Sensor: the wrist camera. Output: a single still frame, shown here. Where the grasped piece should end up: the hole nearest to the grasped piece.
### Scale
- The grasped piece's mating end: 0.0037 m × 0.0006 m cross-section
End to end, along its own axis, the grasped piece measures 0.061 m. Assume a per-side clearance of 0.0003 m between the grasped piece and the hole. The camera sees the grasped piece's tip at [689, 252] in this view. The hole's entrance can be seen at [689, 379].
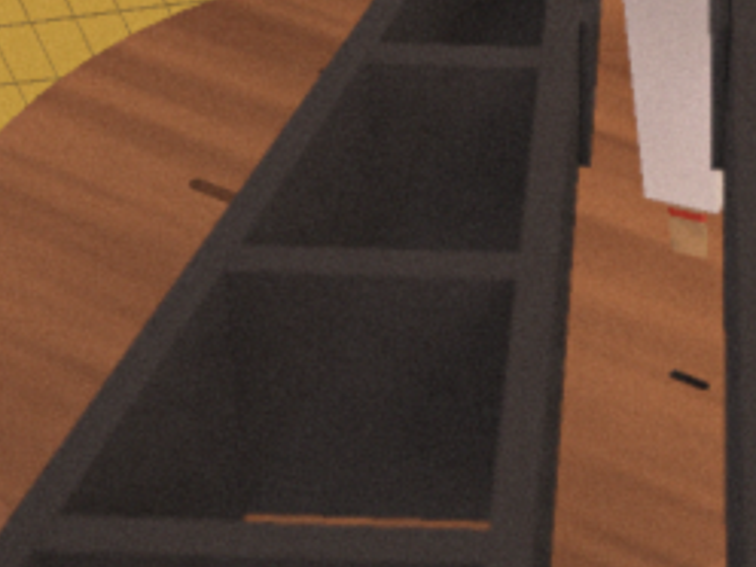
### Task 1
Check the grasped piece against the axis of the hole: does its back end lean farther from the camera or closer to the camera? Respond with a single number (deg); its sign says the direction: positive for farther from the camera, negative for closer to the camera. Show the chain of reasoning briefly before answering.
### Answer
Tip at [689, 252]
20 mm back along its center line: [677, 73]
If it were straight, that would be at [697, 78]
The difference has a component of 4.4 px farther from the camera
At about 6.86 px/mm, that's 4.4 / 6.86 = 0.6 mm
Its back end leans asin(0.6 / 20) = 2° that way, so its tip points closer to the camera
=> 2
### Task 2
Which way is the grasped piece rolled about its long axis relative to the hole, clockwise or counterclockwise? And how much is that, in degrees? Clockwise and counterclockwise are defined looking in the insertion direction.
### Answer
4 deg counterclockwise
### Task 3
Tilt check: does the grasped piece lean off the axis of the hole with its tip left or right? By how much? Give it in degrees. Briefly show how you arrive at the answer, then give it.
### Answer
Tip at [689, 252]
20 mm back along its center line: [677, 73]
If it were straight, that would be at [697, 78]
The difference has a component of 20.1 px left
At about 11.31 px/mm, that's 20.1 / 11.31 = 1.8 mm
Its back end leans asin(1.8 / 20) = 5° that way, so its tip points right
=> 5 deg right
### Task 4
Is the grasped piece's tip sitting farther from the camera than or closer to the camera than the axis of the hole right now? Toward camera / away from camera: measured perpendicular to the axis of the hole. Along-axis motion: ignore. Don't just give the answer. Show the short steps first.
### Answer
Tip at [689, 252], hole at [689, 379]
Gap along the axis ≈ 16.9 mm
Pushed straight in, it lands at [683, 387]
Its miss has a component of 7.9 px closer to the camera
Scale that way ≈ 7.52 px/mm
Offset = 7.9 / 7.52 = 1.1 mm
=> Closer
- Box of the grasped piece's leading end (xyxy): [670, 246, 708, 258]
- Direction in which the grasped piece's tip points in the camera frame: [0.06, 0.89, 0.45]
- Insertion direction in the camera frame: [-0.03, 0.87, 0.48]
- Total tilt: 5 deg
